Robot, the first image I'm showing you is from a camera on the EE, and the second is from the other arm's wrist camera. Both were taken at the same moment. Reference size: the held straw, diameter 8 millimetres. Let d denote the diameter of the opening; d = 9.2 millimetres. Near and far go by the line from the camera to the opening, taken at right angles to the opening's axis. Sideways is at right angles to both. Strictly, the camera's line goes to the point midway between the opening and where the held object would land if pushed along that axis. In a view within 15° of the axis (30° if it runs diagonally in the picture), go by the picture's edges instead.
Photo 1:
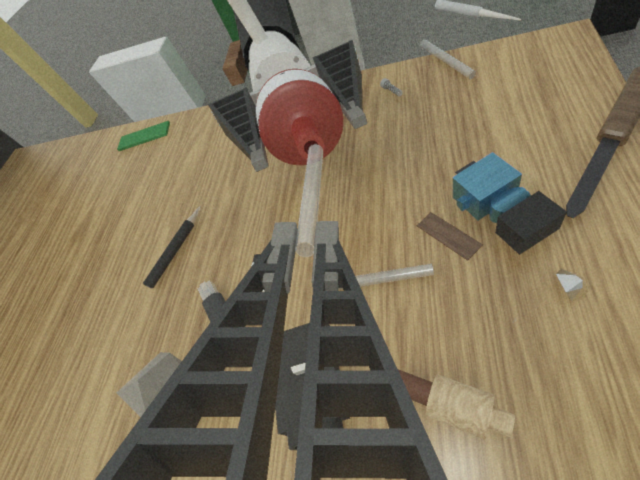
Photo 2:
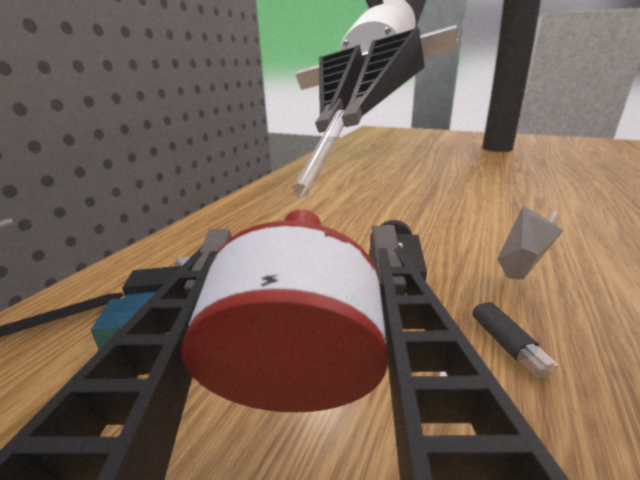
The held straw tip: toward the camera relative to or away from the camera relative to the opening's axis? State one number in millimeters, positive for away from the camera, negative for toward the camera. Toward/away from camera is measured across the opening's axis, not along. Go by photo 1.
-5.5
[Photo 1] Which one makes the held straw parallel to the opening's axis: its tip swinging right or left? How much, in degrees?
left, 14 degrees
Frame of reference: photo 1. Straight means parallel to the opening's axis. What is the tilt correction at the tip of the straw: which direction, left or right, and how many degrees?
Left, 14°
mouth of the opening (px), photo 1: [311, 147]
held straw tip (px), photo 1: [316, 151]
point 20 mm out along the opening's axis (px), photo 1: [317, 162]
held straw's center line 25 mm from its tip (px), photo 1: [313, 175]
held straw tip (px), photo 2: [300, 190]
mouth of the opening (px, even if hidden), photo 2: [302, 224]
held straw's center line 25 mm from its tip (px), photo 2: [316, 162]
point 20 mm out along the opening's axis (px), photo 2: [305, 198]
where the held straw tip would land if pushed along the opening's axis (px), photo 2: [297, 214]
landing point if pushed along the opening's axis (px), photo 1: [310, 138]
